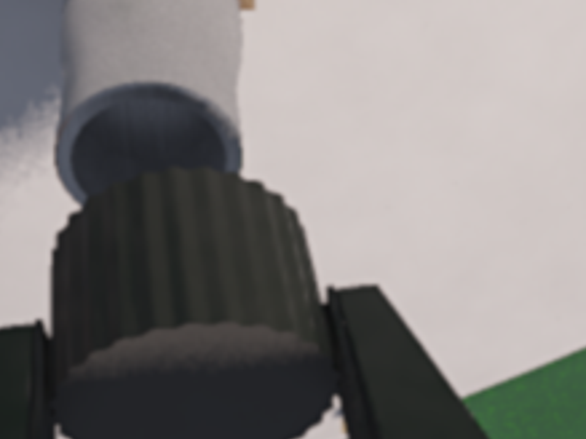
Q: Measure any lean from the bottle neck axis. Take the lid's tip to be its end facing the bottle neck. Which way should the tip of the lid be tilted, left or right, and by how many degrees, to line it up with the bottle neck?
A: Right, 4 degrees
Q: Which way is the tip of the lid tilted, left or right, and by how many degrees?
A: Left, 4 degrees
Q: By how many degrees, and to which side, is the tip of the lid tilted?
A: 4° to the left
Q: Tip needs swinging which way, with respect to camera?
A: Away from the camera.
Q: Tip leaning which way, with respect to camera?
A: Toward the camera.
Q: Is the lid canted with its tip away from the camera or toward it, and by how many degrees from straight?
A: Tip toward the camera, 5°
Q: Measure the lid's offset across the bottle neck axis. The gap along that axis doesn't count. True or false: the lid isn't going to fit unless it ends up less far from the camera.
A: False
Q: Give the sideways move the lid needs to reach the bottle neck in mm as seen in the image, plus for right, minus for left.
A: -5.0 mm
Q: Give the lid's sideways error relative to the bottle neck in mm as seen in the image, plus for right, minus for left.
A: +5.0 mm
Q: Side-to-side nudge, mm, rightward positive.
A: -5.0 mm
